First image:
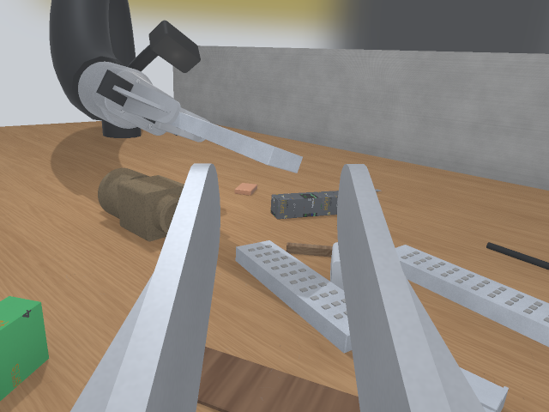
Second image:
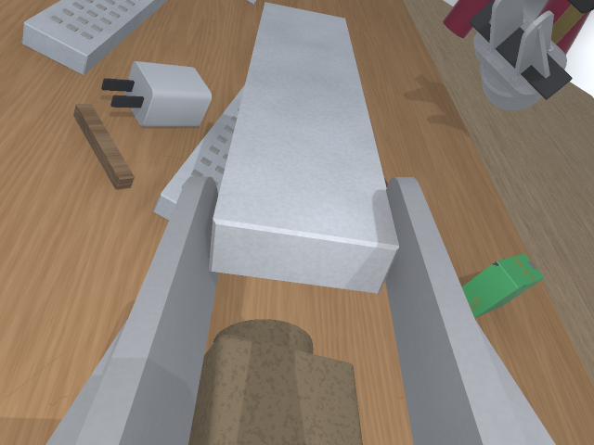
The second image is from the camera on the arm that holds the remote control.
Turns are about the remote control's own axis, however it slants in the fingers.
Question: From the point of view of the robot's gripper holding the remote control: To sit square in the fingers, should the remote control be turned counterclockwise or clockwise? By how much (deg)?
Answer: 11° counterclockwise
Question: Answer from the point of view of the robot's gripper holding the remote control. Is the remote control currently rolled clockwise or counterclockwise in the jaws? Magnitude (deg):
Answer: 11° clockwise
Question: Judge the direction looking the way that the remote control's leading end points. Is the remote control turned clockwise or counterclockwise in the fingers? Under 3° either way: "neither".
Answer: Clockwise
